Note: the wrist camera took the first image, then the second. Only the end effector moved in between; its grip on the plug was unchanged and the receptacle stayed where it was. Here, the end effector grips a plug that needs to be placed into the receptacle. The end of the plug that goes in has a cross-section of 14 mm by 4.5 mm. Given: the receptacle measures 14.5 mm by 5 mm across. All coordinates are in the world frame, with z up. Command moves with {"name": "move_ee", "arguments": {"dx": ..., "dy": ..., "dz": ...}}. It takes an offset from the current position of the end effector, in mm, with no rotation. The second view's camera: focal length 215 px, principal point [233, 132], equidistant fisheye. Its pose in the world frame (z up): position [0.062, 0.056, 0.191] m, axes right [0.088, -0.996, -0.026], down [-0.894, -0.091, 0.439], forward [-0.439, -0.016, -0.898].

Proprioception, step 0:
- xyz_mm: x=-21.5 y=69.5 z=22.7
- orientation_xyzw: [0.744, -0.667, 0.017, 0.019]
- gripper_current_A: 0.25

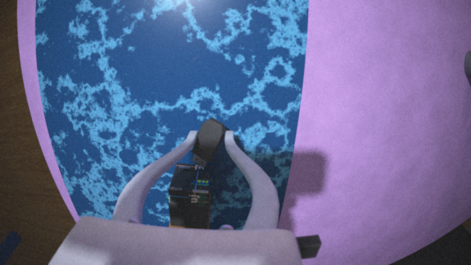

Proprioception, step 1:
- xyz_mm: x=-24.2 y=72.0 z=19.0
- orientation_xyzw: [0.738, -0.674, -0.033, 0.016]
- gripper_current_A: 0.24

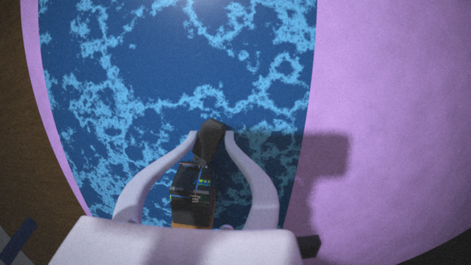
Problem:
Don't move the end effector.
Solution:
{"name": "move_ee", "arguments": {"dx": 0.0, "dy": 0.0, "dz": 0.0}}
